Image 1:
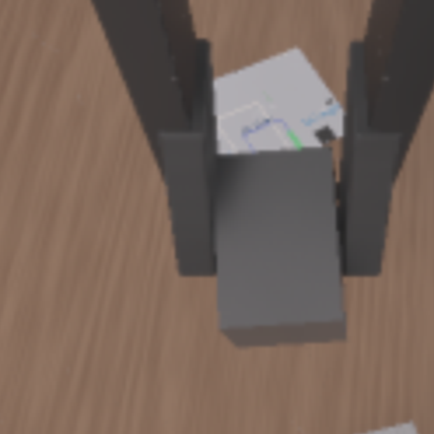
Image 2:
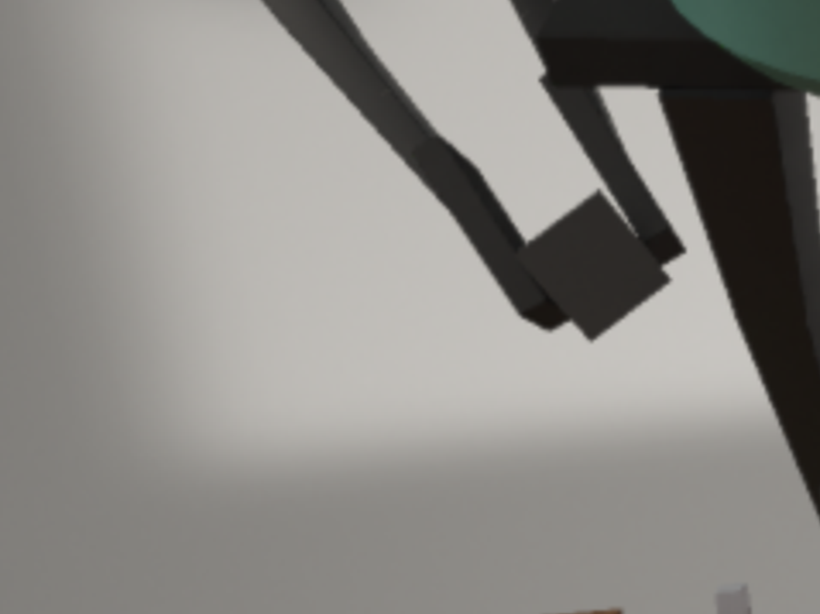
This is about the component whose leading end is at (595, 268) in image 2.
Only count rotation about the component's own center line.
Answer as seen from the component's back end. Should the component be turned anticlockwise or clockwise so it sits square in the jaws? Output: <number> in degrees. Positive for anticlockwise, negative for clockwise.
6
